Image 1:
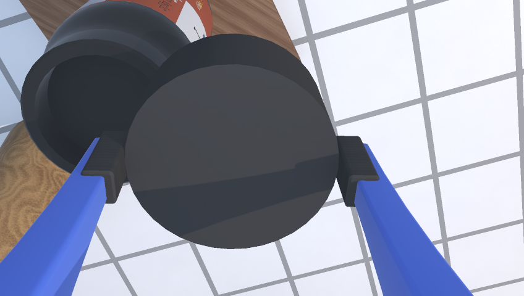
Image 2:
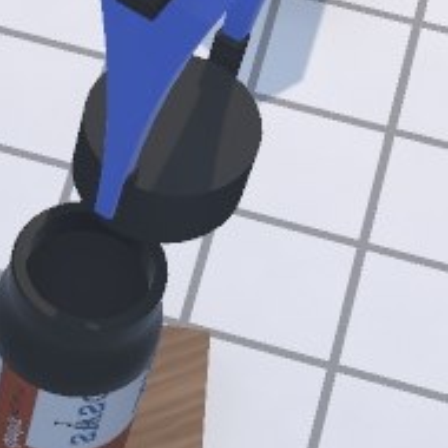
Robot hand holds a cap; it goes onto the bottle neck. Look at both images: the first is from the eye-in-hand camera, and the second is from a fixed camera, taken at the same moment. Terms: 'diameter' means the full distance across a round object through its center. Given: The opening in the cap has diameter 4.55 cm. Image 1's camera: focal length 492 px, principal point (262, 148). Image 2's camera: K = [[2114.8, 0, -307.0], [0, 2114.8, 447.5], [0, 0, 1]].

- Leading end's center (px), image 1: (233, 121)
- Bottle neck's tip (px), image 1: (102, 118)
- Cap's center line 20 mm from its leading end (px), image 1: (233, 157)
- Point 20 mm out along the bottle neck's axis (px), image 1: (82, 152)
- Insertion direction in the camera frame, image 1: [-0.04, -0.48, 0.88]
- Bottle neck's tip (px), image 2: (89, 264)
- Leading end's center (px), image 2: (157, 172)
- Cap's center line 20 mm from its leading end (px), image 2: (169, 131)
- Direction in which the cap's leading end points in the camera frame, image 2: [0.02, 0.46, 0.89]
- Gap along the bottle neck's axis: 2.9 mm
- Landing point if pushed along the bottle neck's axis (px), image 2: (156, 177)
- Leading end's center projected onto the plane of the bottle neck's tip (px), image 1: (234, 117)
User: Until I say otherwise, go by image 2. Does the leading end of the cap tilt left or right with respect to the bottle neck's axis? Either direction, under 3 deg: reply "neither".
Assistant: neither
